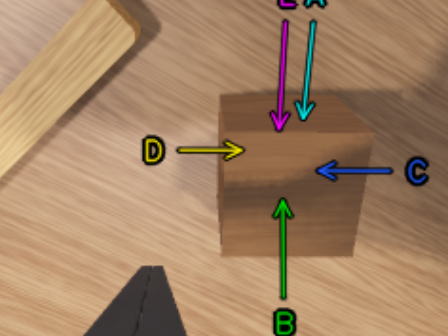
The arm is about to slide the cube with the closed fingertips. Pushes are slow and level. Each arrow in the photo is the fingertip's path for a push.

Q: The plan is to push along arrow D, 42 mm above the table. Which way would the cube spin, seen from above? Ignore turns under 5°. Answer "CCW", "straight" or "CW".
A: CW
